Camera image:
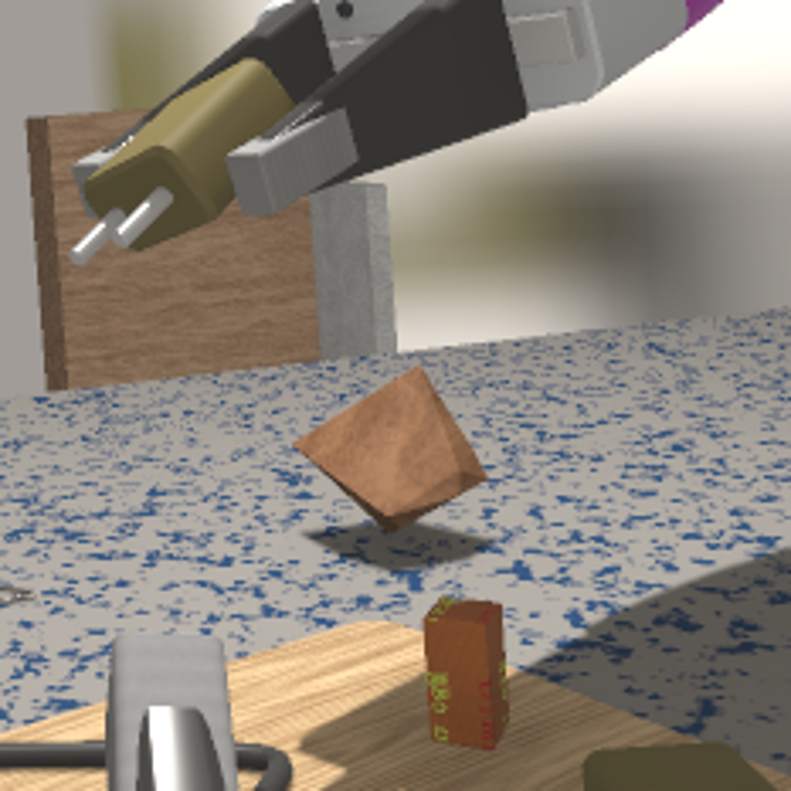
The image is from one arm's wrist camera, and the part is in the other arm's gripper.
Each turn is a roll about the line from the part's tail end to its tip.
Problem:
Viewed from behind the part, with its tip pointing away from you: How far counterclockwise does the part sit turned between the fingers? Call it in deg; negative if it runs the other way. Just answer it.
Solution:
-17

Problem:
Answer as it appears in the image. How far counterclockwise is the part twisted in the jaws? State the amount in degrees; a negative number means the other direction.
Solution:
17

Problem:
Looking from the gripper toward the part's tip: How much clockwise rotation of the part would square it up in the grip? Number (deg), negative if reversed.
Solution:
-17
